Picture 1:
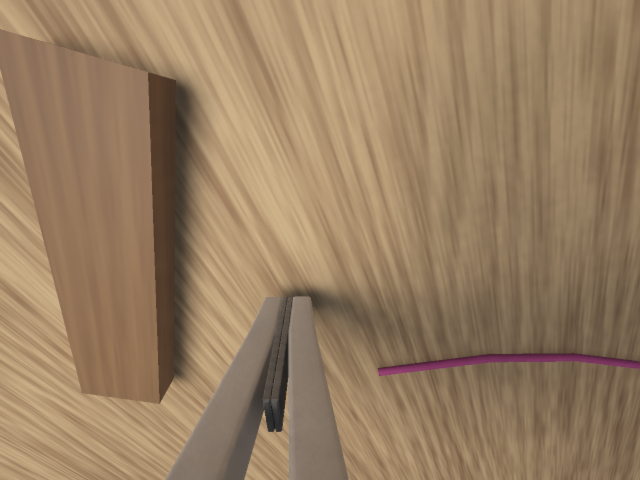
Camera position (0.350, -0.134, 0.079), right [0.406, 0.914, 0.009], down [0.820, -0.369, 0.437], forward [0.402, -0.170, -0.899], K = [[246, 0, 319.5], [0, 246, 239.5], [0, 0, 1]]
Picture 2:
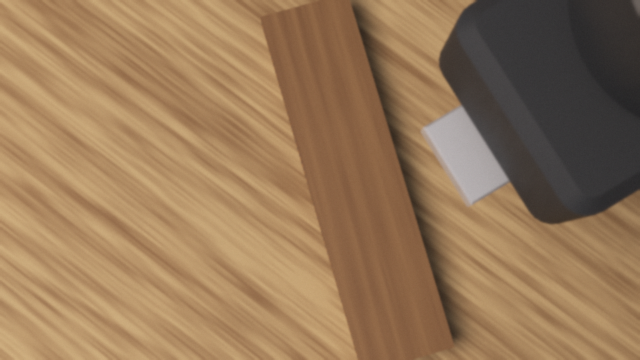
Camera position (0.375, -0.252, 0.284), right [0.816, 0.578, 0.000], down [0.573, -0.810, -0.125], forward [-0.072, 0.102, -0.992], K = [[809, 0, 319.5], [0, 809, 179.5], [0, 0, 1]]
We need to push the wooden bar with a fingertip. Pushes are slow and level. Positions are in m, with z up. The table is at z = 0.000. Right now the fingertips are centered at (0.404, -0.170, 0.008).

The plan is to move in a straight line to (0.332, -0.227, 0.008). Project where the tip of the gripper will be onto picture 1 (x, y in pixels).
(5, 201)

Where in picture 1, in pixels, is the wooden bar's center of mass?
(118, 272)

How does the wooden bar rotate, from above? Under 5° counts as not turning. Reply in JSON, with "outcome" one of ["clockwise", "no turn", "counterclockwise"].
{"outcome": "counterclockwise"}
